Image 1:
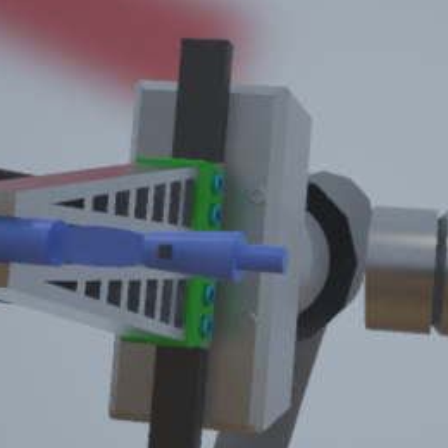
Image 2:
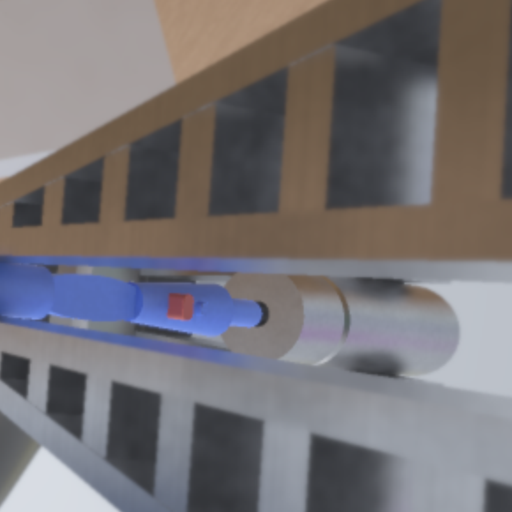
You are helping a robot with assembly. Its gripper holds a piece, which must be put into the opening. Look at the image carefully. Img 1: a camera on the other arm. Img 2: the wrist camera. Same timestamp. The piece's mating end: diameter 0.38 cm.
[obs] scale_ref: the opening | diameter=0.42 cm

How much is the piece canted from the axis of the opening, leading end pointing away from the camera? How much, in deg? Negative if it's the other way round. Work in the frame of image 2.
0

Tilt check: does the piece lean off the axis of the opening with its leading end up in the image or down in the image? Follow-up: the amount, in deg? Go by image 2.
0°

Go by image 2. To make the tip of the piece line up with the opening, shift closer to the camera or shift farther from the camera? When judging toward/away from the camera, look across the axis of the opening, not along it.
Farther

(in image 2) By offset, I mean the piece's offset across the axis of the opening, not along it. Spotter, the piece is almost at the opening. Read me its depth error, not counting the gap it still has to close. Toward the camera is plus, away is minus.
+10 mm
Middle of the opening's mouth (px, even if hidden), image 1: [371, 267]
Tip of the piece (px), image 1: [285, 260]
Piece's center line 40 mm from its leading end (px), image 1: [20, 240]
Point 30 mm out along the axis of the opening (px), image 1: [139, 251]
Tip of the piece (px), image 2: [250, 313]
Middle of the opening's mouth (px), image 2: [257, 313]
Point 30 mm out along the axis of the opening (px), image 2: [95, 296]
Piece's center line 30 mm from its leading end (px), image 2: [64, 295]
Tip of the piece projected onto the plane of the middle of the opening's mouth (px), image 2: [322, 321]
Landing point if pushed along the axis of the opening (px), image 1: [378, 267]
